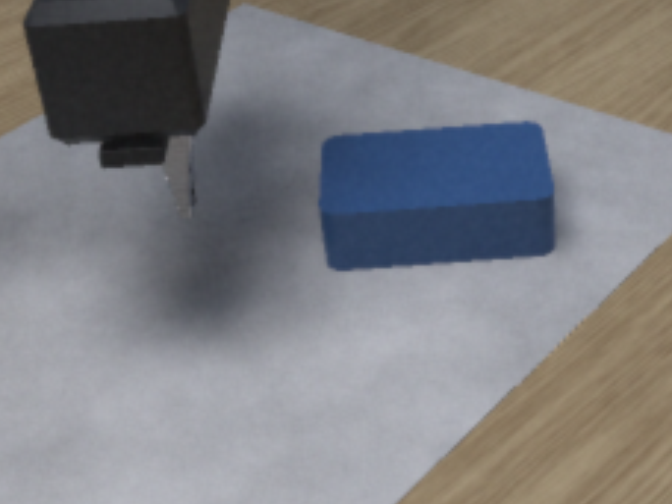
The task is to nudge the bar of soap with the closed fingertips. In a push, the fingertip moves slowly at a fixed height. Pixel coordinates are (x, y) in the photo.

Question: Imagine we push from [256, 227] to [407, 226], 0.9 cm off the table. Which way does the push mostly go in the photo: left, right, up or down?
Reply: right

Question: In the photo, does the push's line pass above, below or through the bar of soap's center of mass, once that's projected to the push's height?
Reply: Below it

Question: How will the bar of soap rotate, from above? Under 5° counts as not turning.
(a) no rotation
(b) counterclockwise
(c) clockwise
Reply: b
